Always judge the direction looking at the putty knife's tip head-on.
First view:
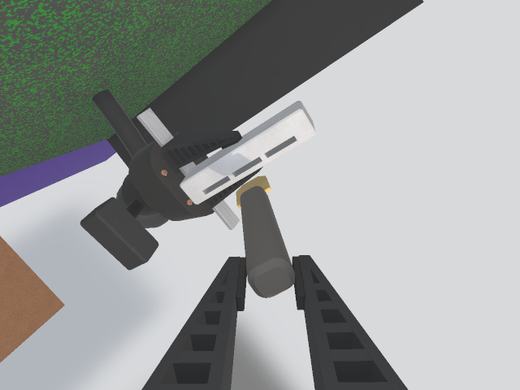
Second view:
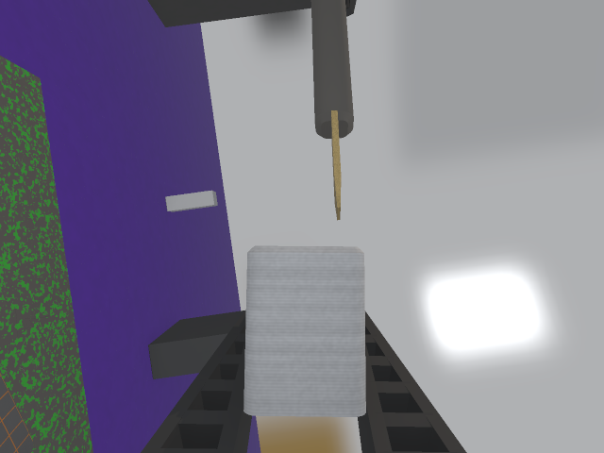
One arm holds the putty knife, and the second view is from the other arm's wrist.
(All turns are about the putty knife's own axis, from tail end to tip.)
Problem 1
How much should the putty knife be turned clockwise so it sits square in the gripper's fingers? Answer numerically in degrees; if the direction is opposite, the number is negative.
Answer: -27

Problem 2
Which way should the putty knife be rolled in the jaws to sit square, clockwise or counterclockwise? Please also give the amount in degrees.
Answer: 27° counterclockwise
